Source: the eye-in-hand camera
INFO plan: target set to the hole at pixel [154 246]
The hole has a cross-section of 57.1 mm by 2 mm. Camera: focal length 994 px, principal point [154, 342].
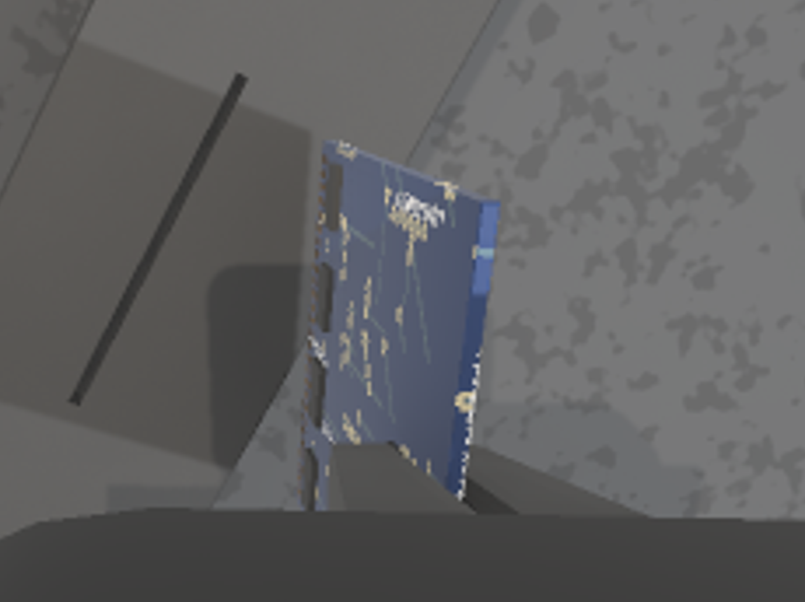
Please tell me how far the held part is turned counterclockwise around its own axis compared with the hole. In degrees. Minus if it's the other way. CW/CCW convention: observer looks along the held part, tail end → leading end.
+25
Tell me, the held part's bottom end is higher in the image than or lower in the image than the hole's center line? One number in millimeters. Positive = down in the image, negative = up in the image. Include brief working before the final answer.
Leading end at [313, 326], hole at [154, 246]
Gap along the axis ≈ 3.0 mm
Pushed straight in, it lands at [310, 322]
Its miss has a component of 75.7 px down in the image
Scale that way ≈ 6.3 px/mm
Offset = 75.7 / 6.3 = 12.0 mm
Answer: +12.0
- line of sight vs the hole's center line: 10 degrees
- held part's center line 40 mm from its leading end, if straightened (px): [373, 414]
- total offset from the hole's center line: 27.3 mm
